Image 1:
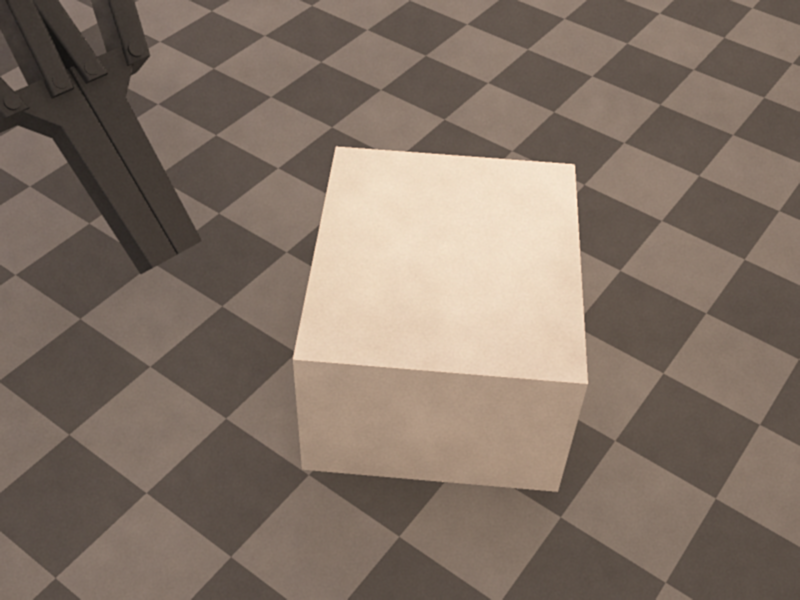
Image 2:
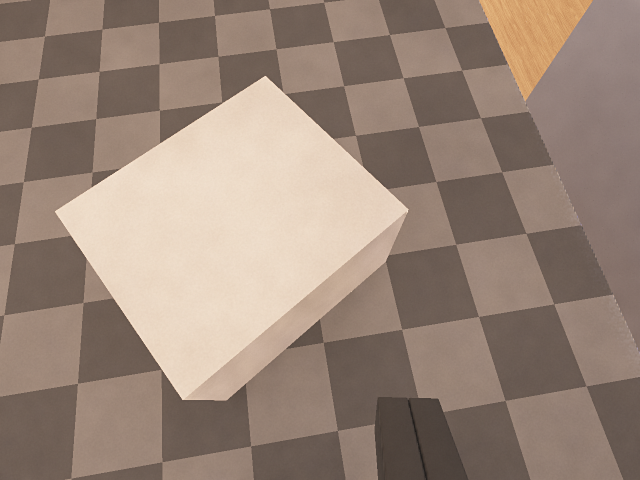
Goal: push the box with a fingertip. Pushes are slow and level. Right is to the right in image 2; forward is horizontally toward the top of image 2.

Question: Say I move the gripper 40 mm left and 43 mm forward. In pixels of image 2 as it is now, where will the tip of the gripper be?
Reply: (278, 277)

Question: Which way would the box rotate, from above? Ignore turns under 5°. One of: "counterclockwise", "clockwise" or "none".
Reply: none

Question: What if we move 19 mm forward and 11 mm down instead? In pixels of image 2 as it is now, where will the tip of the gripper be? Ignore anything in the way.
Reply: (394, 354)

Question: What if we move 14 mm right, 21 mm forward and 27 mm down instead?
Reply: (423, 352)

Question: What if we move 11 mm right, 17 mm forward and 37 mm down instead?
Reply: (411, 367)
